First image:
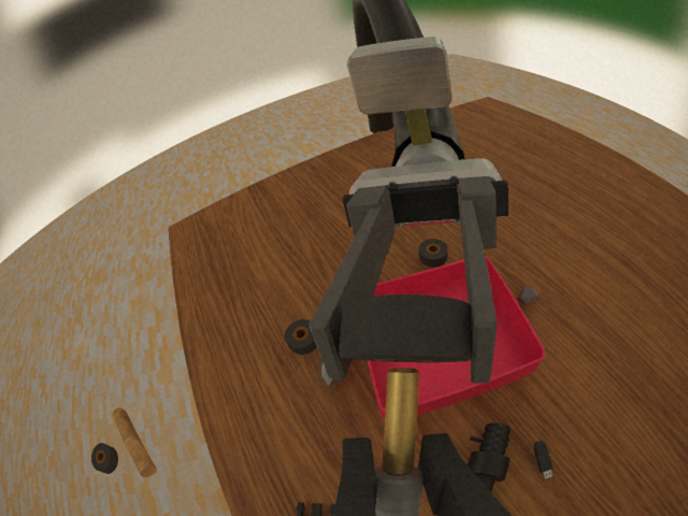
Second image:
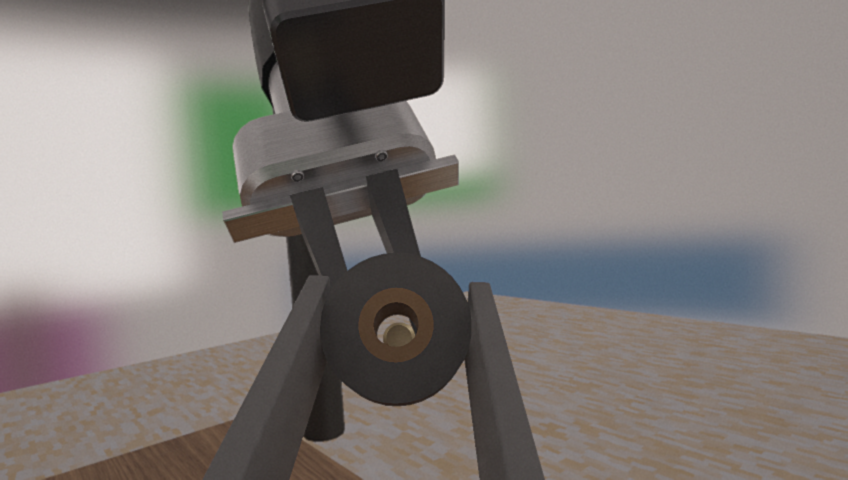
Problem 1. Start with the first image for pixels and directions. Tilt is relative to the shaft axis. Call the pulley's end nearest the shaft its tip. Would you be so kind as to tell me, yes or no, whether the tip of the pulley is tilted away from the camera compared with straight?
No
